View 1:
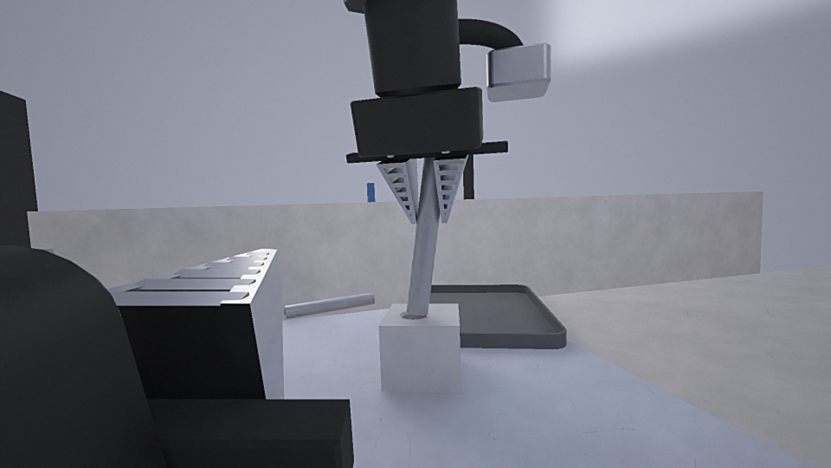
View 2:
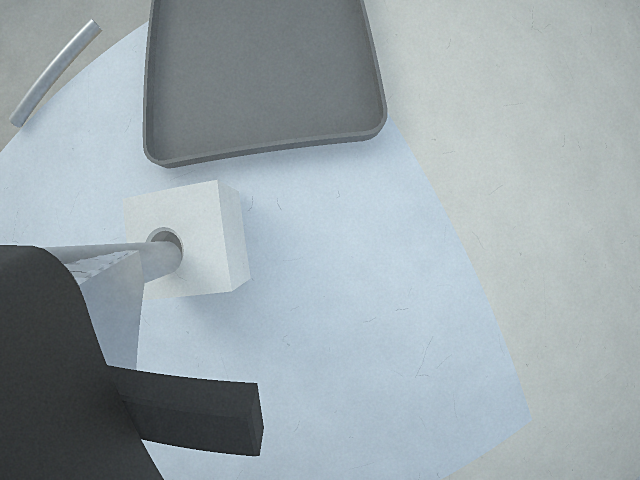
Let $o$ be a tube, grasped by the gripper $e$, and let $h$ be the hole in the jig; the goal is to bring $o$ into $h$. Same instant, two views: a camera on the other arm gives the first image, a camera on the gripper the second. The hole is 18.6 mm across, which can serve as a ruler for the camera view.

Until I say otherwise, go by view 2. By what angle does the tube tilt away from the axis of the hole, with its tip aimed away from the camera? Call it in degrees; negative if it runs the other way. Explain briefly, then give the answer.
Tip at (166, 257)
30 mm back along its center line: (144, 262)
If it were straight, that would be at (134, 262)
The difference has a component of 9.3 px nearer to the camera
At about 2.08 px/mm, that's 9.3 / 2.08 = 4.5 mm
Its tail end leans asin(4.5 / 30) = 9° that way, so its tip points further from the camera
Final answer: 9
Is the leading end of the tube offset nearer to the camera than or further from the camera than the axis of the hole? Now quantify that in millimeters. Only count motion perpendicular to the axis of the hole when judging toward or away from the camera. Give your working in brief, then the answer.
View 2: tip at (166, 257), hole at (163, 249)
View 1: tip at (417, 311), hole at (414, 314)
Let g be the gap along the axis, d the offset away from view 2's camera, and s the offset downward in view 2
s ≈ 3.9 mm
In view 2 it looks -0.9 mm out along the axis: 0.45 g + 0.89 d - 0.02 s = -0.9
In view 1 it looks 2.0 mm out along the axis: 0.95 g + 0.04 d - 0.3 s = 2.0
Solving: g = 3.4 mm, d = -2.7 mm
Final answer: 2.7 mm nearer
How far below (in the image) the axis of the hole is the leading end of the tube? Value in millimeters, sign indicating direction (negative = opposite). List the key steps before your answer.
Tip at (166, 257), hole at (163, 249)
Gap along the axis ≈ 3.4 mm
Pushed straight in, it lands at (169, 257)
Its miss has a component of 8.0 px toward the bottom of the picture
Scale that way ≈ 2.05 px/mm
Offset = 8.0 / 2.05 = 3.9 mm
Final answer: 3.9
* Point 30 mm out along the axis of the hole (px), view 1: (413, 274)
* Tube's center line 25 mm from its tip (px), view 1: (421, 277)
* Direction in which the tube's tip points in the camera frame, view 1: [-0.11, 0.99, 0.10]
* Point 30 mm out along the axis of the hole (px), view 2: (132, 253)
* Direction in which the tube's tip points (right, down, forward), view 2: [-0.15, 0.00, 0.99]
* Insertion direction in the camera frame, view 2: [0.00, -0.01, 1.00]
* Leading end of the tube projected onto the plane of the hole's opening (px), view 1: (417, 316)
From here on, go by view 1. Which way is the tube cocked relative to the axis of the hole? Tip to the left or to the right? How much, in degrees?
8° left
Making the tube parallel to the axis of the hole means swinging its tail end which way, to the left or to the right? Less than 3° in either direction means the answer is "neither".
Left
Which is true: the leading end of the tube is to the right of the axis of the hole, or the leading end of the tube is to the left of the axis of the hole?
Right
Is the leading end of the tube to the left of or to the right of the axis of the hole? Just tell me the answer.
Right
